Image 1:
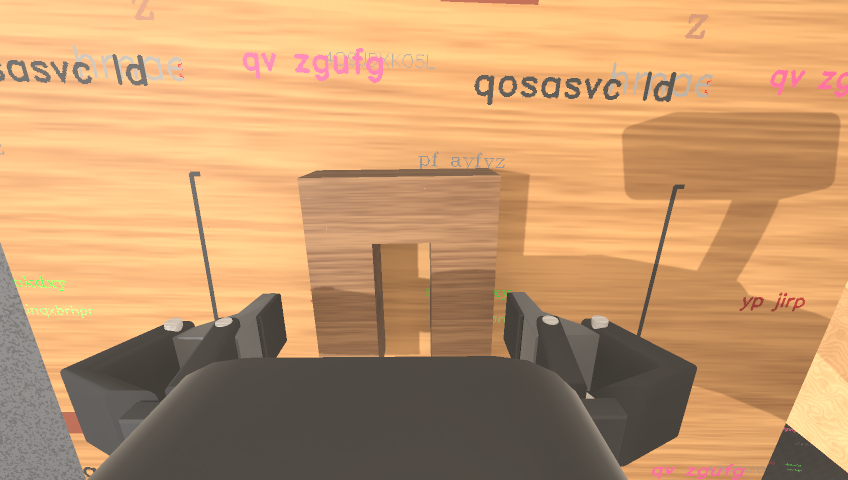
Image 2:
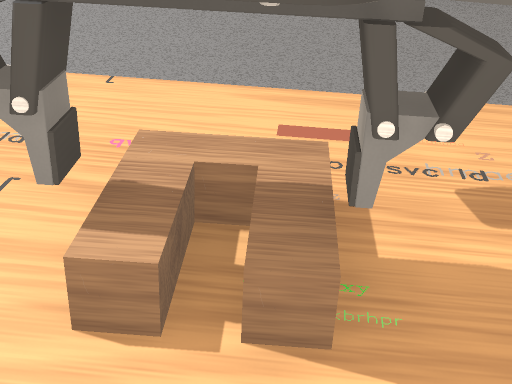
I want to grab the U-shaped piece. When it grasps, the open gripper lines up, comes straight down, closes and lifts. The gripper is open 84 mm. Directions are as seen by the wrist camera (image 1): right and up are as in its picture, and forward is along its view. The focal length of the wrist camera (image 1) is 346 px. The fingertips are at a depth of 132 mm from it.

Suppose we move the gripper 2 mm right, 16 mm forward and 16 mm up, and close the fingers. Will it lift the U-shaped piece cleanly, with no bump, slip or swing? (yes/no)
yes

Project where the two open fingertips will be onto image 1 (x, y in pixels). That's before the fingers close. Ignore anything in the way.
(303, 272) and (500, 271)
